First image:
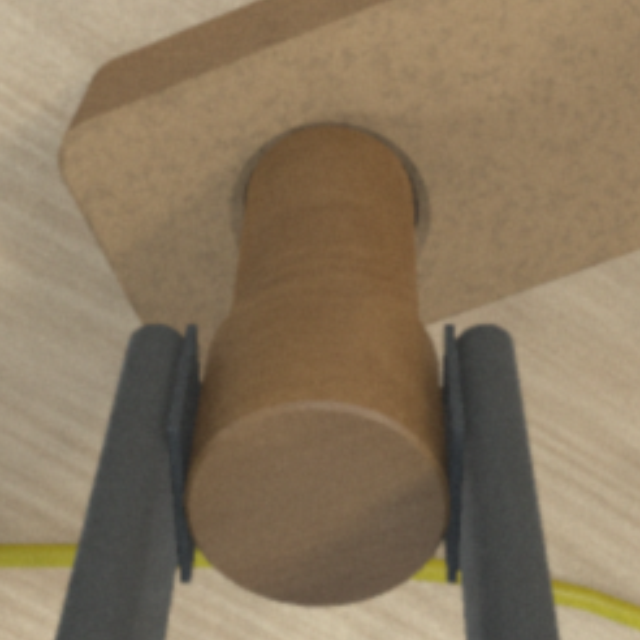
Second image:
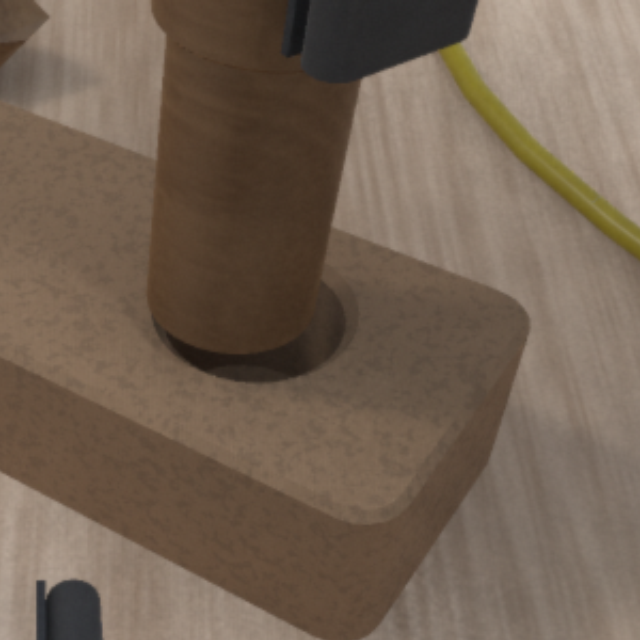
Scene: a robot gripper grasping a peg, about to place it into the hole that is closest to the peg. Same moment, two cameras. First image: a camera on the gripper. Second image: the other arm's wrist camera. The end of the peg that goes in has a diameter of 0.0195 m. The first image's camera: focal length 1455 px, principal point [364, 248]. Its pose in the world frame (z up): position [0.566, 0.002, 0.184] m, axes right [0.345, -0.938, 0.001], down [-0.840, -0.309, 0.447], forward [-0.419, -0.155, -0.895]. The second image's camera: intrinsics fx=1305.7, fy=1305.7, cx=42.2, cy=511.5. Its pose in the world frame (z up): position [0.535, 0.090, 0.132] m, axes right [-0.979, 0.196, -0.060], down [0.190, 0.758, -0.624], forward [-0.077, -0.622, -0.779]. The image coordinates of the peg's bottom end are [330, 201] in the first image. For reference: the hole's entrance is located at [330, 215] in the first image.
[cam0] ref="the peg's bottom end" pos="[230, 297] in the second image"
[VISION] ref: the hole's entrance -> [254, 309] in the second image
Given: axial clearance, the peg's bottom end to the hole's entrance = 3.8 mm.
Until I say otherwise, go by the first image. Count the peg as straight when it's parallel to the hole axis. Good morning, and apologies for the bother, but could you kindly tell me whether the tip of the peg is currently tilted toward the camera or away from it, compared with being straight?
Toward
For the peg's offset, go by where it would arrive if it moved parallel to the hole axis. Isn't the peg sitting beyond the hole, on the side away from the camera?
No
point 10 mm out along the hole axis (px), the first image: [328, 252]
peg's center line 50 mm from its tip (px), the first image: [318, 471]
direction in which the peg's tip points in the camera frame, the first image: [0.00, -0.51, 0.86]
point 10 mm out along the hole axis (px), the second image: [260, 243]
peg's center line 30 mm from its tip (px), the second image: [263, 61]
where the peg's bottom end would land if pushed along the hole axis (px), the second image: [228, 321]
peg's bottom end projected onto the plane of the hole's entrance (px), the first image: [330, 188]
